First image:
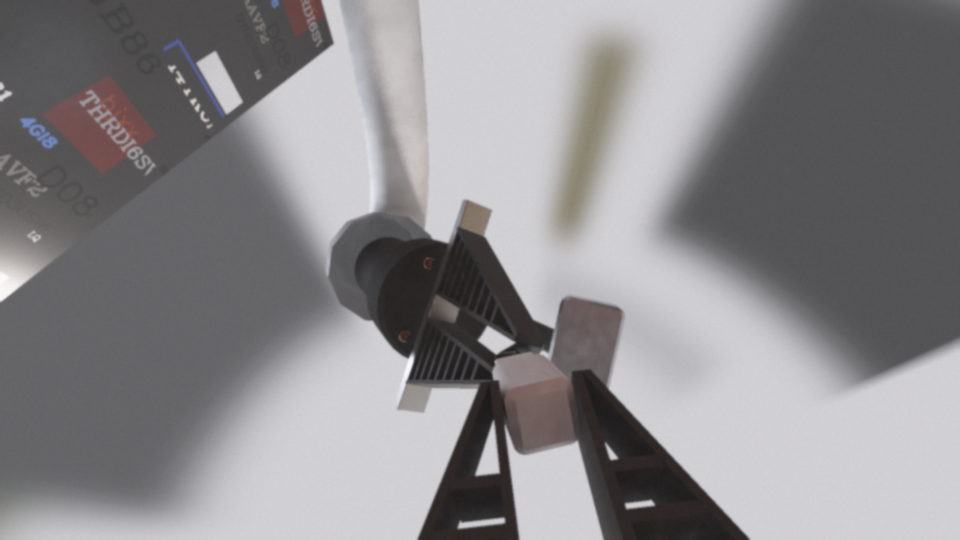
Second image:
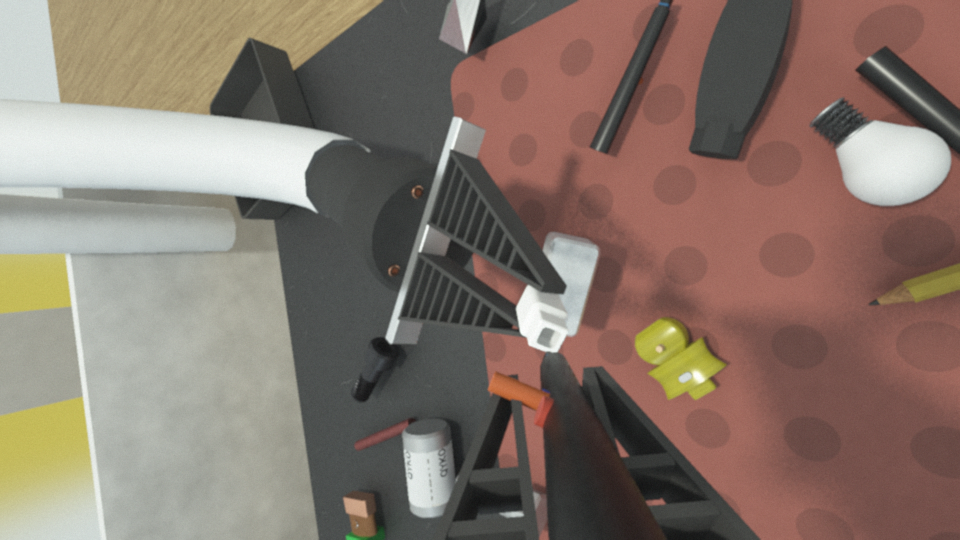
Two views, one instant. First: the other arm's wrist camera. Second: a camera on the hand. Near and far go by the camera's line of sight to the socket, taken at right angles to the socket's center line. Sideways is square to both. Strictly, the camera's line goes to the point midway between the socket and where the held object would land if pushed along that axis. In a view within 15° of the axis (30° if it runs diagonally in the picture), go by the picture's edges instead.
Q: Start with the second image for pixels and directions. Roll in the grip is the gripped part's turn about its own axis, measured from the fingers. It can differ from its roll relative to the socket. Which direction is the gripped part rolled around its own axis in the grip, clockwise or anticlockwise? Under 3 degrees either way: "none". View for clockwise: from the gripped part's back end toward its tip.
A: clockwise

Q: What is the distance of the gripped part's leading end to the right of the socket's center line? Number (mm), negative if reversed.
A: -1.0

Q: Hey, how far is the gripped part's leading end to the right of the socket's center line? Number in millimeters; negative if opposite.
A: -1.0

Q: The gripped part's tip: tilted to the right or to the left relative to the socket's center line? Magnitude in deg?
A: 0 degrees

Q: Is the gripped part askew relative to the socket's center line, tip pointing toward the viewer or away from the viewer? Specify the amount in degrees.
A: 20 degrees away

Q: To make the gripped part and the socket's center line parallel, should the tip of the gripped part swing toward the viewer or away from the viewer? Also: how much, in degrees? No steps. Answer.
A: 20 degrees toward
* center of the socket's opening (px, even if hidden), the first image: [516, 373]
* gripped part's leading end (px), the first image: [505, 362]
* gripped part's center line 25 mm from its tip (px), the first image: [517, 354]
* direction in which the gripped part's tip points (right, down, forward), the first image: [-0.20, -0.12, -0.97]
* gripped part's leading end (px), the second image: [552, 362]
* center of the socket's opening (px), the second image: [548, 338]
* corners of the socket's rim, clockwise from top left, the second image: [544, 326], [562, 333], [553, 350], [535, 342]
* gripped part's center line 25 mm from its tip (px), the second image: [560, 394]
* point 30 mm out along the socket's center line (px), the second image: [572, 413]
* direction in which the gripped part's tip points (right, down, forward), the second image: [0.11, 0.00, 0.99]
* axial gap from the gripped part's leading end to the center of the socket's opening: 11.4 mm
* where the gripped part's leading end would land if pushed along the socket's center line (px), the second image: [545, 339]
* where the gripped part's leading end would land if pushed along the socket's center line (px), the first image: [514, 377]

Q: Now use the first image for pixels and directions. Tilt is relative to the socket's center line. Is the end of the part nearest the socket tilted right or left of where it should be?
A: left
